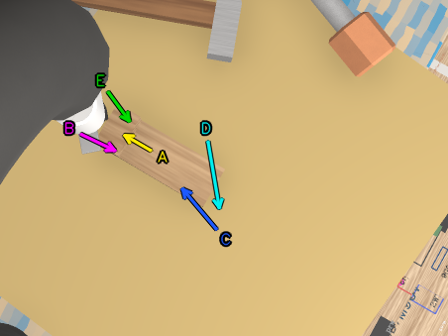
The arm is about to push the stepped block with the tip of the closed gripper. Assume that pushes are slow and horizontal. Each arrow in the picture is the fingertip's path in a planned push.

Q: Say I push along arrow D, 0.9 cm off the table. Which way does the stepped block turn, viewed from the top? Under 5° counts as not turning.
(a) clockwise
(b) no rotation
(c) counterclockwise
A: a
